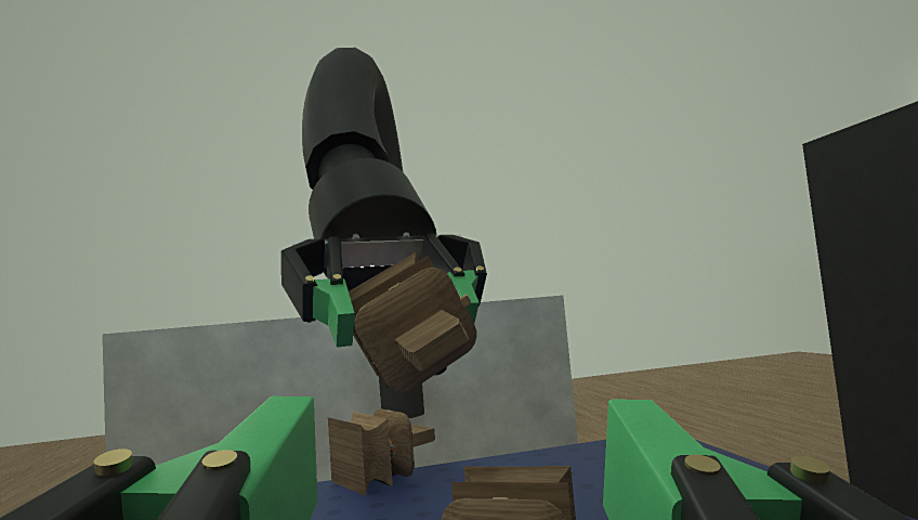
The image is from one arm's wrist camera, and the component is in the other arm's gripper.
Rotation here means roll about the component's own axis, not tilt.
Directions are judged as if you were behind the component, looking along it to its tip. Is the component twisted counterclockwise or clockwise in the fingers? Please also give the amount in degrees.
clockwise, 27°
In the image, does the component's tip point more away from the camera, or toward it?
toward
